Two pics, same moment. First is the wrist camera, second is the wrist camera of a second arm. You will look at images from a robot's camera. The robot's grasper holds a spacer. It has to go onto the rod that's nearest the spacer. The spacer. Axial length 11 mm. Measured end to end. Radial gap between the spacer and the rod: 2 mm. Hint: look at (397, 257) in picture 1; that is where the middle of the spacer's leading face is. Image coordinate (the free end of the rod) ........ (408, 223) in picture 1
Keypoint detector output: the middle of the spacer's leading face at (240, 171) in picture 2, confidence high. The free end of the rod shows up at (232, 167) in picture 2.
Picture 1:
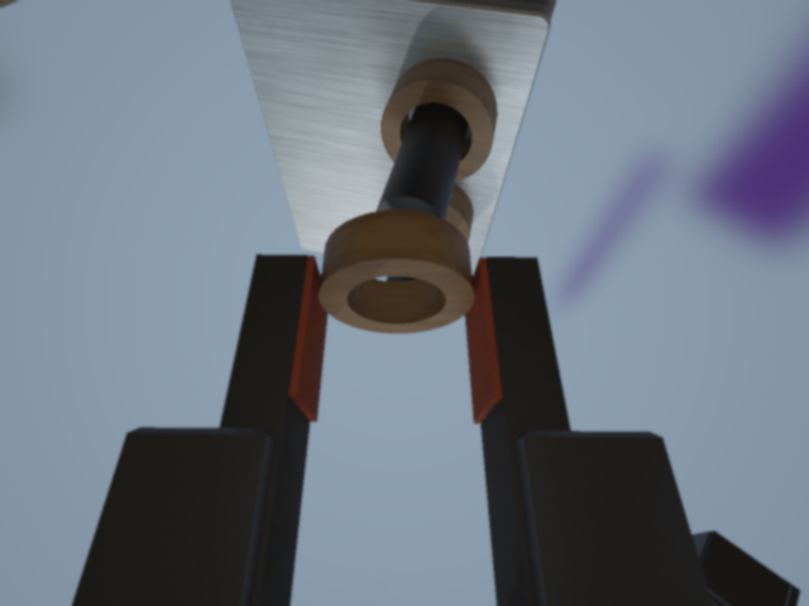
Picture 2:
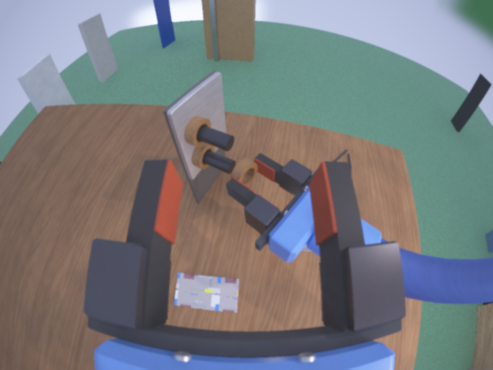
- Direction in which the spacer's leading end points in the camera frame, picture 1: [0.01, -0.88, 0.48]
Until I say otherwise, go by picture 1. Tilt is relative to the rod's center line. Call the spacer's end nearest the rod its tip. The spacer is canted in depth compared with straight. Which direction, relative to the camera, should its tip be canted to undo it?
Away from the camera
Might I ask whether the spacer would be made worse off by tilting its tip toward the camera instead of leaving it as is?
Yes
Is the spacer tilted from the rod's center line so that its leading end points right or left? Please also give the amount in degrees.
Left, 14°
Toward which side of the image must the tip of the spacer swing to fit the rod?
Right
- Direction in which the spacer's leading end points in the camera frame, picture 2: [-0.75, -0.52, 0.41]
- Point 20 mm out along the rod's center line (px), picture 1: (387, 292)
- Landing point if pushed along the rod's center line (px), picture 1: (407, 223)
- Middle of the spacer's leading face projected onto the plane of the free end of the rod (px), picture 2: (232, 167)
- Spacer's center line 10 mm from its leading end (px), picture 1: (396, 297)
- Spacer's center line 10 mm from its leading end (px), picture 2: (247, 175)
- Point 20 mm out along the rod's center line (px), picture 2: (248, 174)
